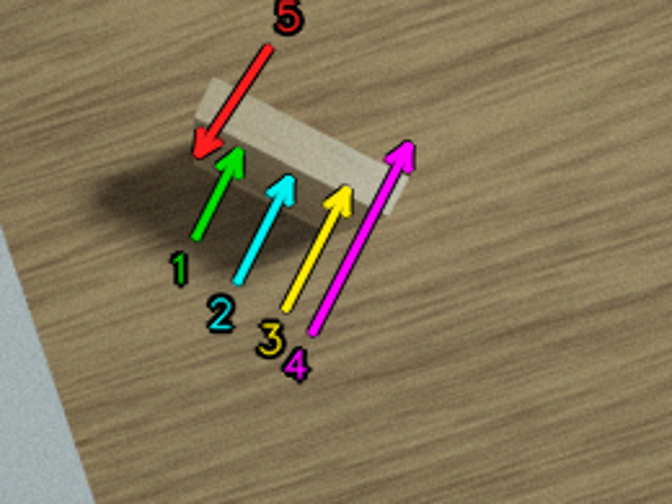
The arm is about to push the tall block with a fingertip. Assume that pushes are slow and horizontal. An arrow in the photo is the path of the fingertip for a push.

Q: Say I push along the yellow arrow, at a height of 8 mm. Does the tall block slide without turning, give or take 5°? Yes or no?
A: No
